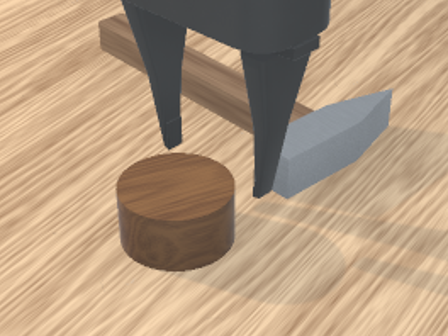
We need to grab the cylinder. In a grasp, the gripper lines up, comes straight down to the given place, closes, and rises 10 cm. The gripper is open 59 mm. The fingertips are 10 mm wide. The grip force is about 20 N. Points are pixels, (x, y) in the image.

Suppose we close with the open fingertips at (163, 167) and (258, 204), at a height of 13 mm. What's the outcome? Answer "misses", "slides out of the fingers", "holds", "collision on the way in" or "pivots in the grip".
slides out of the fingers
